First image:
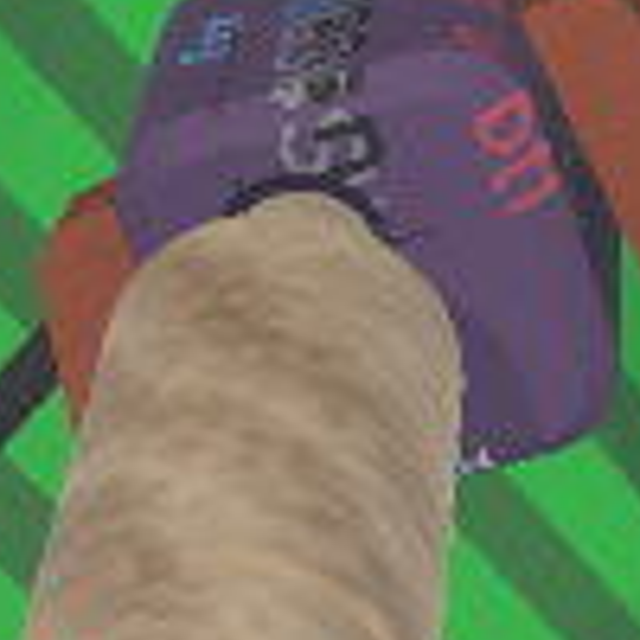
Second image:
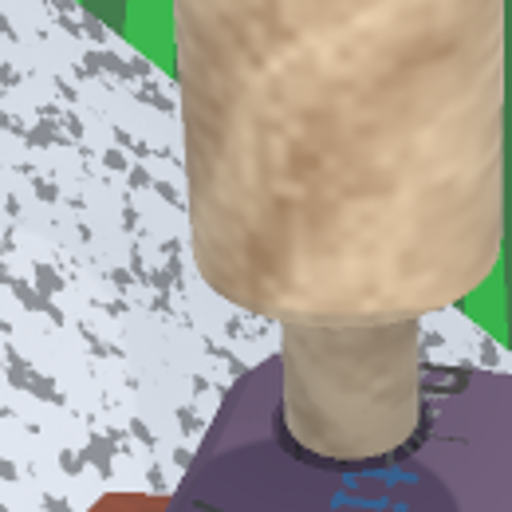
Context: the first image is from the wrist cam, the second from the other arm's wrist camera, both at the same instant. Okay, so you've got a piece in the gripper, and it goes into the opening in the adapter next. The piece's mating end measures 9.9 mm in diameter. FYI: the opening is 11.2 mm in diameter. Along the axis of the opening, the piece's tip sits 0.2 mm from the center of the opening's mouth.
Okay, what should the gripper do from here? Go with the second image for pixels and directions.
It's lined up and straight, so guide it straight in.
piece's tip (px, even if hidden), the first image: (303, 258)
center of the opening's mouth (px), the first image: (304, 257)
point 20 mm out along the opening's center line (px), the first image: (276, 407)
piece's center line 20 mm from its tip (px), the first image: (276, 408)
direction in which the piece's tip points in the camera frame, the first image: [0.02, -0.47, 0.88]
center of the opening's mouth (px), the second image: (352, 420)
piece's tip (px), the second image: (352, 419)
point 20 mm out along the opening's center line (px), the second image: (345, 189)
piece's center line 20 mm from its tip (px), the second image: (345, 187)
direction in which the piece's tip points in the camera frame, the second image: [-0.02, 0.84, 0.54]
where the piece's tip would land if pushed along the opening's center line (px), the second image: (352, 420)
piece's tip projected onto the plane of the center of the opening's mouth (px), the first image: (304, 257)
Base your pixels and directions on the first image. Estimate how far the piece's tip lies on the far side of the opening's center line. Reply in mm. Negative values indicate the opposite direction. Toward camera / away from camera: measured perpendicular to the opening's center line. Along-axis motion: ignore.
0.0
